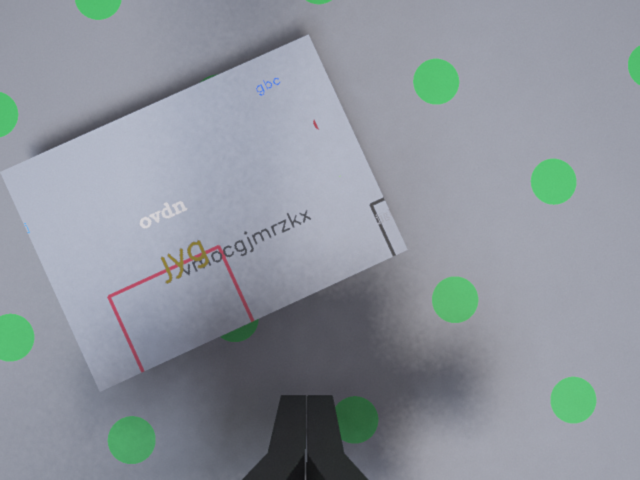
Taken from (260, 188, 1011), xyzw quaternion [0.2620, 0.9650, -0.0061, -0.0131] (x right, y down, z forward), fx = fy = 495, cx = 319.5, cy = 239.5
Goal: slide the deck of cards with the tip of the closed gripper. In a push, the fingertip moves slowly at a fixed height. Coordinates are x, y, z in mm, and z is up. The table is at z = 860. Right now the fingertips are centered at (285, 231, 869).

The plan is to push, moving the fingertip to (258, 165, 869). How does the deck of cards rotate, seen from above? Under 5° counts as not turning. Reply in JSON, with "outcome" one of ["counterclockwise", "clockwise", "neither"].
{"outcome": "counterclockwise"}
